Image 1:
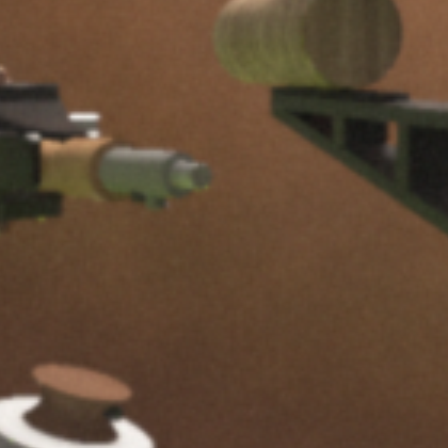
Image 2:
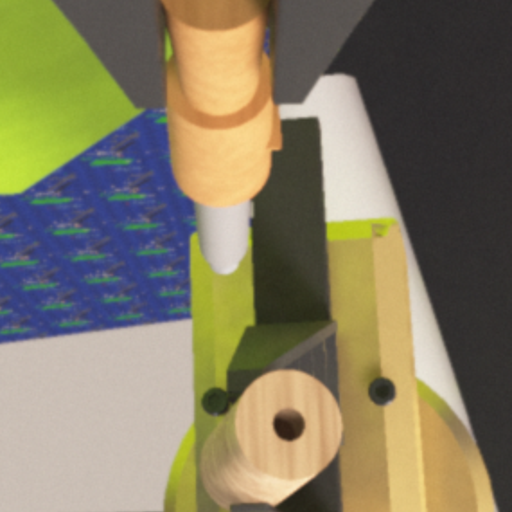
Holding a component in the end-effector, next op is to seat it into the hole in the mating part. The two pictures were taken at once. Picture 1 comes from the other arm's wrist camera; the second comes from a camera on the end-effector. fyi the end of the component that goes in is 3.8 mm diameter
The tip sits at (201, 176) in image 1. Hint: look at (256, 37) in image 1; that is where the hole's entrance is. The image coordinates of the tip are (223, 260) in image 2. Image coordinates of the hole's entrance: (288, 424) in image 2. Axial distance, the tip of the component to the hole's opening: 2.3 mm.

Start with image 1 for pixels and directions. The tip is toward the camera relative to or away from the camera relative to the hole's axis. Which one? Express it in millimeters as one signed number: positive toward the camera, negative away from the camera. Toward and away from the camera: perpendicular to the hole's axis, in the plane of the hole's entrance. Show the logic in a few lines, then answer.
Image 1: tip at (201, 176), hole at (256, 37)
Image 2: tip at (223, 260), hole at (288, 424)
Let g be the gap along the axis, d the offset away from image 1's camera, and s the offset downward in image 1
s ≈ 20.9 mm
In image 1 it looks 9.3 mm out along the axis: 0.35 g - 0.92 d + 0.18 s = 9.3
In image 2 it looks 7.7 mm out along the axis: 0.26 g + 0.8 d + 0.54 s = 7.7
Solving: g = 2.2 mm, d = -5.2 mm
Final answer: 5.2

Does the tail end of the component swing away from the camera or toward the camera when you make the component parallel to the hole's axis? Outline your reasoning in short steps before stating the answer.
Tip at (201, 176)
50 mm back along its center line: (81, 168)
If it were straight, that would be at (122, 149)
The difference has a component of 38.7 px toward the camera
At about 5.25 px/mm, that's 38.7 / 5.25 = 7.4 mm
Its tail end leans asin(7.4 / 50) = 9° that way, so its tip points away from the camera
Final answer: Away

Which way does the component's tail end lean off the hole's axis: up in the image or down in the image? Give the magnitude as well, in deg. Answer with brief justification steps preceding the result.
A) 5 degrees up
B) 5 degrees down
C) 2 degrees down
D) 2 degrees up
Tip at (201, 176)
50 mm back along its center line: (81, 168)
If it were straight, that would be at (122, 149)
The difference has a component of 22.3 px down in the image
At about 5.37 px/mm, that's 22.3 / 5.37 = 4.2 mm
Its tail end leans asin(4.2 / 50) = 5° that way, so its tip points up in the image
Final answer: B
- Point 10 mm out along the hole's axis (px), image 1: (234, 39)
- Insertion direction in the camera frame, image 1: [0.35, -0.03, -0.94]
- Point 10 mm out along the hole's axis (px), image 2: (304, 409)
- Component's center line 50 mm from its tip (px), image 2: (218, 90)
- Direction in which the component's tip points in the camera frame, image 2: [0.01, 0.46, 0.89]
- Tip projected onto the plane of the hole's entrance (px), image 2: (221, 265)
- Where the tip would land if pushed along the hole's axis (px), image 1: (205, 178)

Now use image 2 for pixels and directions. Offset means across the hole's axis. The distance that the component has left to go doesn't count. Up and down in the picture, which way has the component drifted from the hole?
Up
